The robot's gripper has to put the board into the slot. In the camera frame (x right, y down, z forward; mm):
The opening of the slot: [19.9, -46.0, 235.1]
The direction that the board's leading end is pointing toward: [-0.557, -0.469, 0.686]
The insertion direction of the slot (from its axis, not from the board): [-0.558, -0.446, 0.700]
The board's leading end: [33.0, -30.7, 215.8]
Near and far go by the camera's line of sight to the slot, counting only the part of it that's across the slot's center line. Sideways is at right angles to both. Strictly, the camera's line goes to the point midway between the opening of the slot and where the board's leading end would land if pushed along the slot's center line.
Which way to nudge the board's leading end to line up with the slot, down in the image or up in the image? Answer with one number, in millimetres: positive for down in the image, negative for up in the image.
-4

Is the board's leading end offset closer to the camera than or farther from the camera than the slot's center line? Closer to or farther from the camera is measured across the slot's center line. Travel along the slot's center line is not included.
Closer

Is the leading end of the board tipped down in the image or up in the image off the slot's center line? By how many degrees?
Up, 1°

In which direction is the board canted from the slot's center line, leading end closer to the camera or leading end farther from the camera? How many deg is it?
Closer, 1°
